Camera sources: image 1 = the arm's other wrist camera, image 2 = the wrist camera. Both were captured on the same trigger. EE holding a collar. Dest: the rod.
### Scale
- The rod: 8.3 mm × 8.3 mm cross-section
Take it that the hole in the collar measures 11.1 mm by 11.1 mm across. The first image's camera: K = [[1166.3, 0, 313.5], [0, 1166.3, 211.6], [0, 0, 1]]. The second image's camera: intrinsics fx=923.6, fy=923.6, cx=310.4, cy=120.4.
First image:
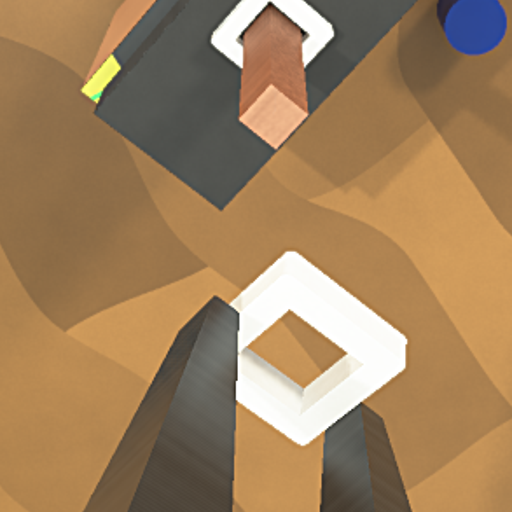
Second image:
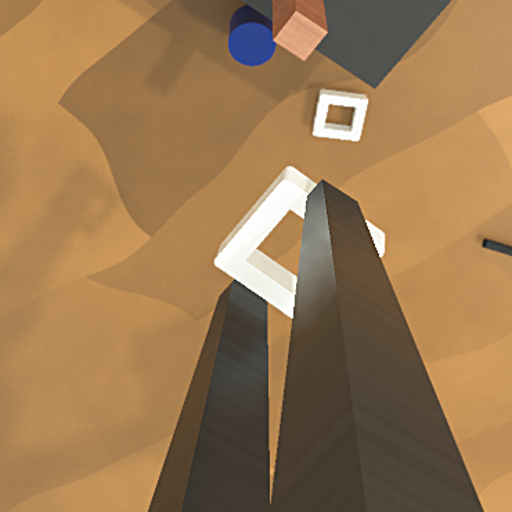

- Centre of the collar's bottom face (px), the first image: (299, 337)
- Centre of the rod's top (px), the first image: (273, 117)
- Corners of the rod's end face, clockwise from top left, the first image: (270, 84), (308, 114), (276, 149), (238, 119)
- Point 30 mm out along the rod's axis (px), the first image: (274, 189)
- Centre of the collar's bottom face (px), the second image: (301, 240)
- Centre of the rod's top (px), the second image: (300, 36)
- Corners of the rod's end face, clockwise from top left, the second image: (296, 10), (327, 32), (304, 61), (272, 40)
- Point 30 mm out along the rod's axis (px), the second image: (305, 103)
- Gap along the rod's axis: 67.5 mm
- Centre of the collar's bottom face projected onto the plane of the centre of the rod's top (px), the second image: (290, 48)
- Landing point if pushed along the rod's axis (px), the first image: (289, 130)

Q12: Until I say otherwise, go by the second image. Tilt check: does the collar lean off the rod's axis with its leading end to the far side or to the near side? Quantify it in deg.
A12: Far side, 7°

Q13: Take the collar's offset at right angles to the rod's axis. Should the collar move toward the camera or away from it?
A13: toward

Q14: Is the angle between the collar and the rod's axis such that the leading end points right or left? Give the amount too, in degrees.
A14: Right, 8°

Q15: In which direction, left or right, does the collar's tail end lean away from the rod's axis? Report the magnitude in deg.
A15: Left, 8°

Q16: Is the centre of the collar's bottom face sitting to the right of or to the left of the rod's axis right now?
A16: Left

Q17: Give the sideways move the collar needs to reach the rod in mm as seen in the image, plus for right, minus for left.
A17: +2.3 mm

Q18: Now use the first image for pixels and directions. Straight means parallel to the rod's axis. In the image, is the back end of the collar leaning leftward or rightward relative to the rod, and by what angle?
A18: Leftward, 8°

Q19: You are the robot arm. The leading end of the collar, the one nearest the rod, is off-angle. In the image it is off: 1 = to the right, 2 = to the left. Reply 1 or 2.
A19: 1
